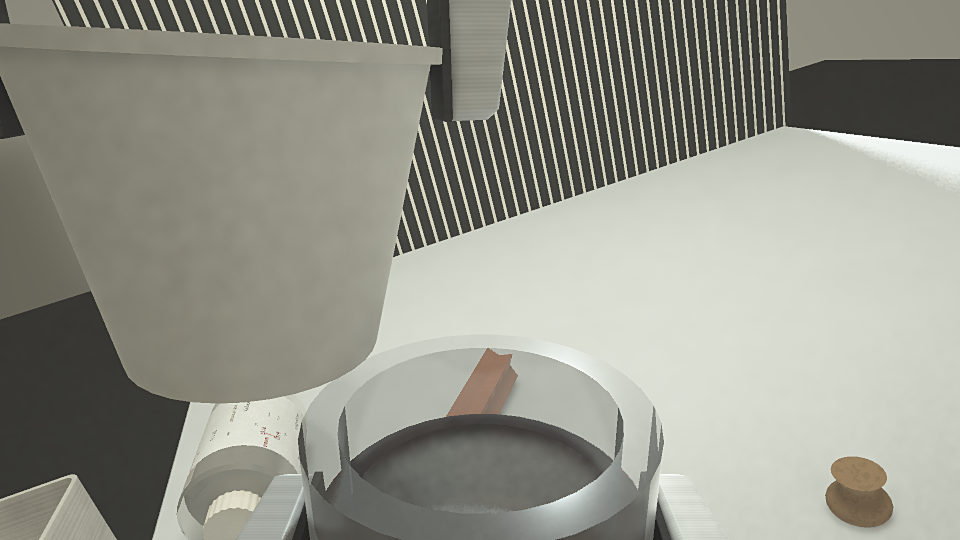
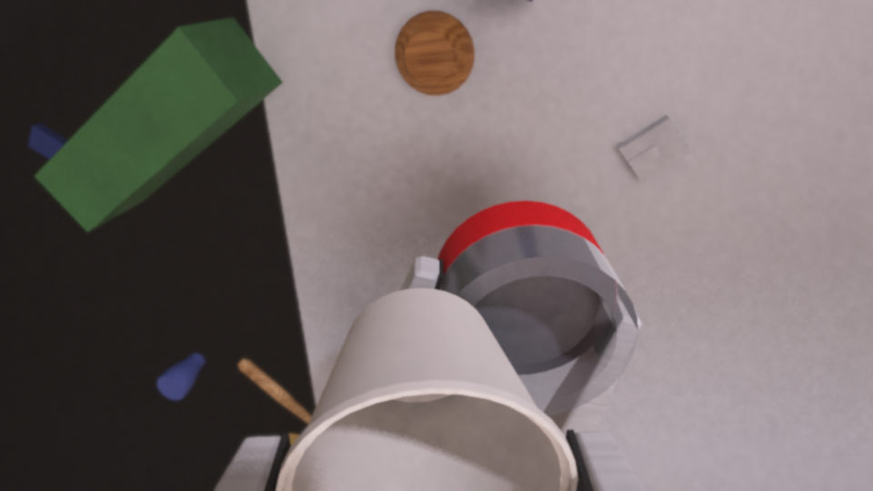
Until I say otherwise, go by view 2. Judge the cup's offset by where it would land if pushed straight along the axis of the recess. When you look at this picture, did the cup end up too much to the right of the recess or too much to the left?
left
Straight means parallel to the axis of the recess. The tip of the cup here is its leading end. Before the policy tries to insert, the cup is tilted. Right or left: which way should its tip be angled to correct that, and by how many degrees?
Right, 3.1 degrees
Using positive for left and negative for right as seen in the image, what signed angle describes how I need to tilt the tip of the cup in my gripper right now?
-3.1°
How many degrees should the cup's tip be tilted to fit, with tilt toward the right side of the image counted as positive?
3.1°
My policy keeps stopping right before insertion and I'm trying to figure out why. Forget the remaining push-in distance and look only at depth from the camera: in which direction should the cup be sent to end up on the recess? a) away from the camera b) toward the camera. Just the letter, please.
a
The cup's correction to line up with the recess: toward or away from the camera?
Away
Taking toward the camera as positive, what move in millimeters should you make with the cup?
-14.1 mm
